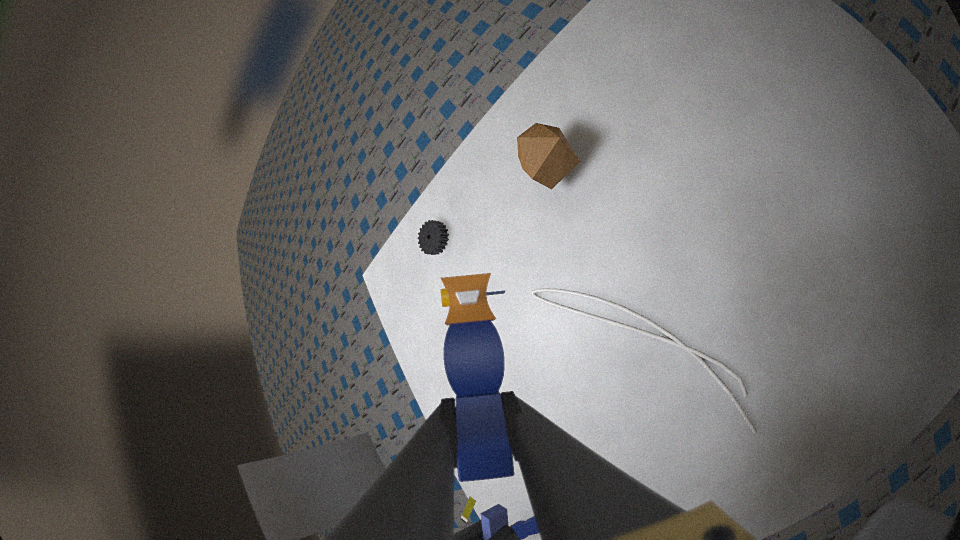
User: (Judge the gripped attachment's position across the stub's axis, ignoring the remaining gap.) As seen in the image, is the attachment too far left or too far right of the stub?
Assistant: Too far left
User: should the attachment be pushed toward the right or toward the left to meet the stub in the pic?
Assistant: toward the right
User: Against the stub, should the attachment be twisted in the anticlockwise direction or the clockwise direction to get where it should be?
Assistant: anticlockwise
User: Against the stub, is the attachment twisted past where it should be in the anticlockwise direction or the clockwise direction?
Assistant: clockwise
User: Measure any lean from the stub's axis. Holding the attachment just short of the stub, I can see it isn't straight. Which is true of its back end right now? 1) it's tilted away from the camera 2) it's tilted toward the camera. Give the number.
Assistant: 1
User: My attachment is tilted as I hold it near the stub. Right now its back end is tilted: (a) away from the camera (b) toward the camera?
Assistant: a
